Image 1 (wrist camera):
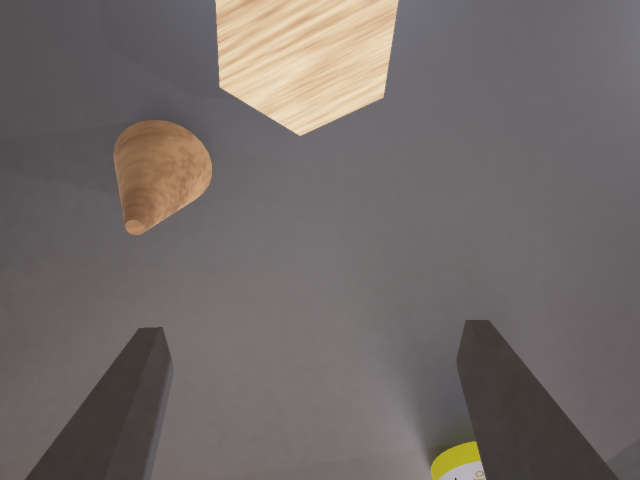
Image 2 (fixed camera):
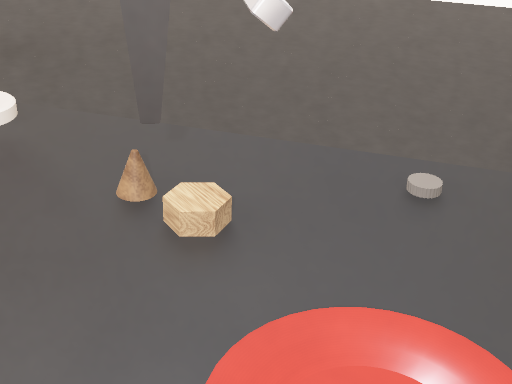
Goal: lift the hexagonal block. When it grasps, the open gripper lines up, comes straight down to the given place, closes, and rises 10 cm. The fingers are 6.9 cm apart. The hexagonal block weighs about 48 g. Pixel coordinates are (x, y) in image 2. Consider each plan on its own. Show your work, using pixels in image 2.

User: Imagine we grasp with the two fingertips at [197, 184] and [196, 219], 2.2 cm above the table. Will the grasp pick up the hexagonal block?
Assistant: Way in: clear.
The fingers overlap it by 0.6 cm from their tips.
Width at the pads: 5.7 cm
Once gripped, the pads press on it head-on.
Weight: about 48 g
Center of mass: [197, 208], 0.1 cm horizontally from the middle of where it's gripped
The pads can hold that.
Answer: Yes

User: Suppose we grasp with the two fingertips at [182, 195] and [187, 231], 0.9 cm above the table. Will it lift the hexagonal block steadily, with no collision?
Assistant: Way in: clear.
The fingers overlap it by 1.8 cm from their tips.
Width at the pads: 5.8 cm
Once gripped, the pads press on it head-on.
Weight: about 48 g
Center of mass: [197, 208], 1.3 cm horizontally from the middle of where it's gripped
The pads can hold that.
Answer: Yes

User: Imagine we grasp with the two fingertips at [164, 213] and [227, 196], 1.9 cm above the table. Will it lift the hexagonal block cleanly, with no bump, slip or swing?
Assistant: Way in: clear.
The fingers overlap it by 0.9 cm from their tips.
Width at the pads: 5.7 cm
Once gripped, the pads press on it head-on.
Weight: about 48 g
Center of mass: [197, 208], 0.0 cm horizontally from the middle of where it's gripped
The pads can hold that.
Answer: Yes

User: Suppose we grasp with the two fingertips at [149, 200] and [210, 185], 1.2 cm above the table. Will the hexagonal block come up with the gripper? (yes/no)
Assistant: Way in: clear.
The fingers overlap it by 1.5 cm from their tips.
They only catch its edge, so the first finger pushes it aside.
Answer: no

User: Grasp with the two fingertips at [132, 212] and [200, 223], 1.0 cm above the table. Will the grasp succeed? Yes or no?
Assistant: Way in: a finger hits the hexagonal block at [198, 211].
Answer: No

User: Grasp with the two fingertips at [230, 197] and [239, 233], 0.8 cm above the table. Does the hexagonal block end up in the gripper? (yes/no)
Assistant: Way in: clear.
The fingers overlap it by 1.9 cm from their tips.
They meet a corner or a slope.
That's too steep for friction to hold.
Answer: no
